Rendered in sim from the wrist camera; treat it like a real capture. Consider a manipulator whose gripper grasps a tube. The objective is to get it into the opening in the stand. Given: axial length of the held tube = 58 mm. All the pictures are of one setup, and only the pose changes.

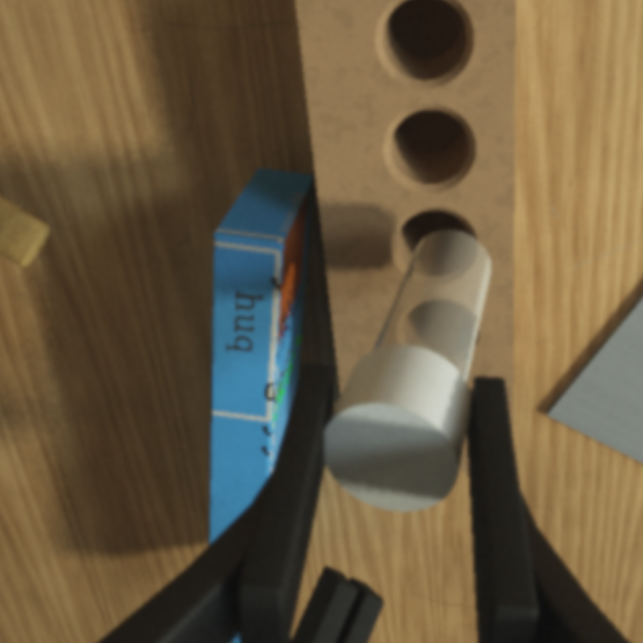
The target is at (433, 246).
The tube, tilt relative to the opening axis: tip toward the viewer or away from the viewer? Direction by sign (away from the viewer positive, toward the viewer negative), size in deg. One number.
-2
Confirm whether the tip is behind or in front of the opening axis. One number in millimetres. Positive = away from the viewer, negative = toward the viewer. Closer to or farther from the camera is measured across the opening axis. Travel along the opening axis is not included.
-2.2
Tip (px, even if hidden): (452, 262)
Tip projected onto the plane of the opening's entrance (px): (451, 238)

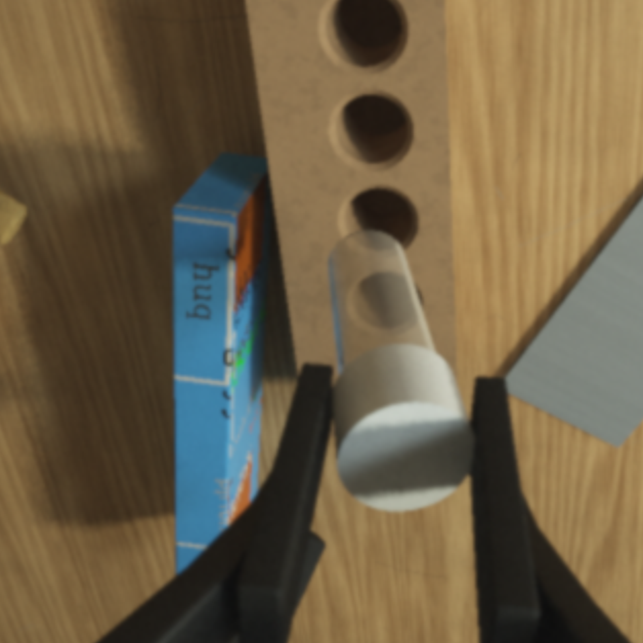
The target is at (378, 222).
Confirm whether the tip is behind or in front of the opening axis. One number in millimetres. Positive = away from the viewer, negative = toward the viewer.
-2.0
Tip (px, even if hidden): (365, 263)
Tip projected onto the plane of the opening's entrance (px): (375, 214)

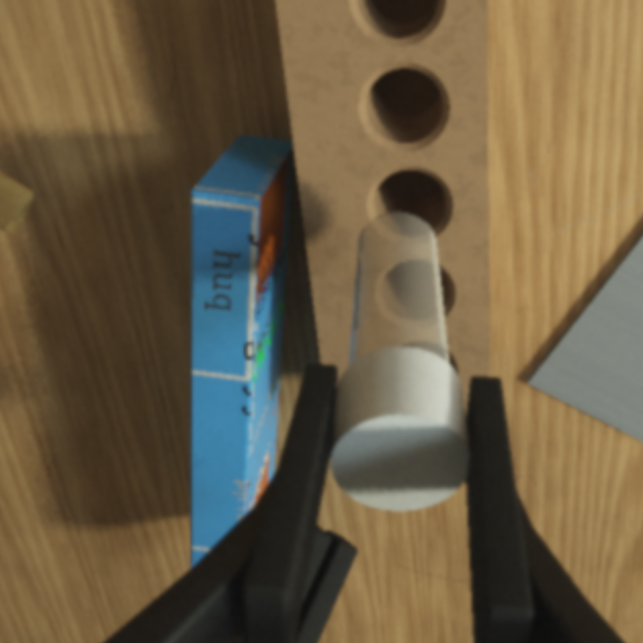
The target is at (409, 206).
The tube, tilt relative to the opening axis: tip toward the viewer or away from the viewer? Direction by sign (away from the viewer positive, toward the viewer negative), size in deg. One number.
-7
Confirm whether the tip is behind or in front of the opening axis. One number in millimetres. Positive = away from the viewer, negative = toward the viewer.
1.4
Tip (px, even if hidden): (396, 243)
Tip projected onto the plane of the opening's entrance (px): (400, 211)

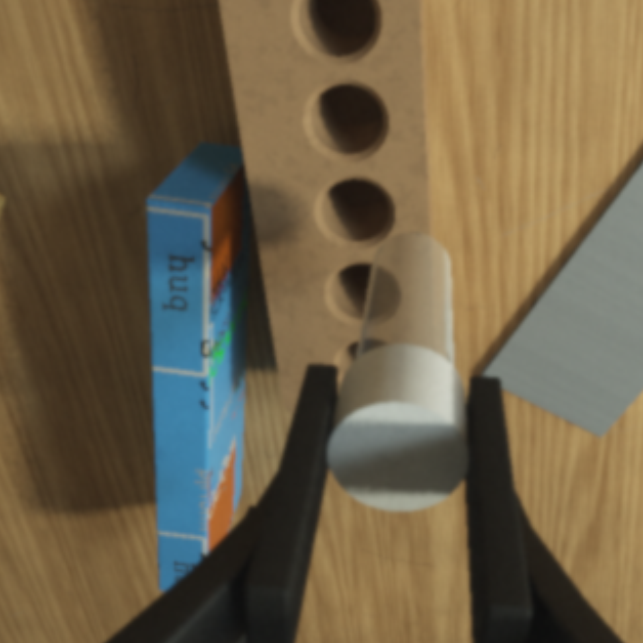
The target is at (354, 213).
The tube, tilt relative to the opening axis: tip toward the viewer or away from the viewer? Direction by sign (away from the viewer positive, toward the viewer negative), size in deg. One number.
0
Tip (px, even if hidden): (411, 265)
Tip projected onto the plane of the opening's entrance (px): (415, 216)

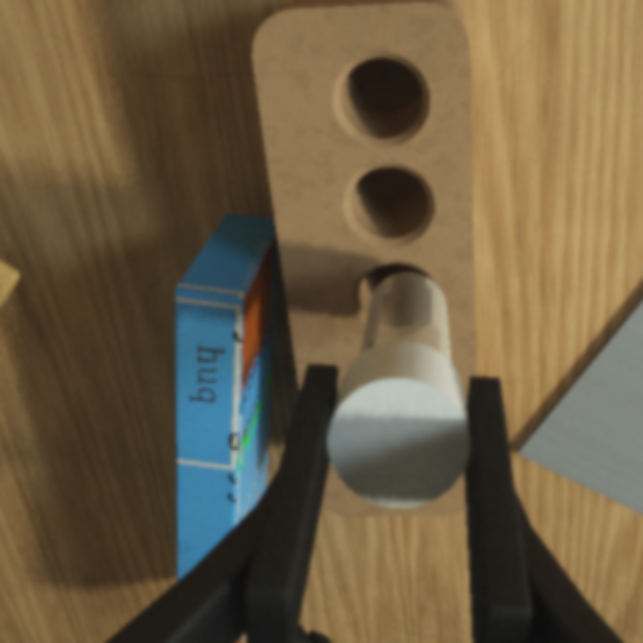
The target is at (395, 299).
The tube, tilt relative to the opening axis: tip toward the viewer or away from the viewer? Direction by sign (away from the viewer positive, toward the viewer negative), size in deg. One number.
11
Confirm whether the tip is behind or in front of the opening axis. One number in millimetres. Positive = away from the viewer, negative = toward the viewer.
-3.2
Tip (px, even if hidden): (408, 307)
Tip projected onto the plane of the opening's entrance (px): (409, 288)

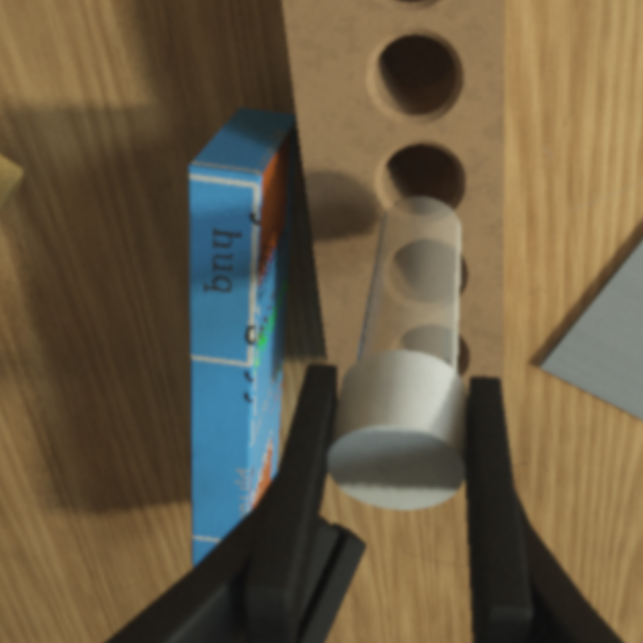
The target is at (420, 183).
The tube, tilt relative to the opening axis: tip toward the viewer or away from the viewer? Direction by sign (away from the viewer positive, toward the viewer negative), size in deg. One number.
-11
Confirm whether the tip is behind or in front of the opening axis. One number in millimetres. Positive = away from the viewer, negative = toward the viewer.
4.9
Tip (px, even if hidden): (420, 226)
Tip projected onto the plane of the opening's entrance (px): (422, 203)
